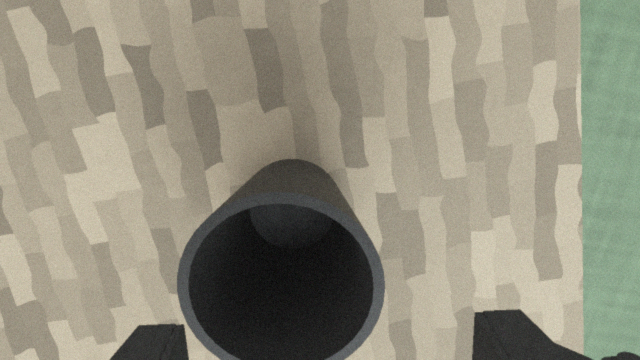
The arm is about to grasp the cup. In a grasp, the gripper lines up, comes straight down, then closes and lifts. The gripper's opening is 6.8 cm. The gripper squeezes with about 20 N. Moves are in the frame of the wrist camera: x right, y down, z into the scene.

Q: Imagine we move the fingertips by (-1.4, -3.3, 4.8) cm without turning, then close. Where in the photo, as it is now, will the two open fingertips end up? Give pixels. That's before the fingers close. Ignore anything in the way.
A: (183, 205) and (385, 197)

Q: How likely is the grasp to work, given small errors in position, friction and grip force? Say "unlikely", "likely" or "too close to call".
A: likely
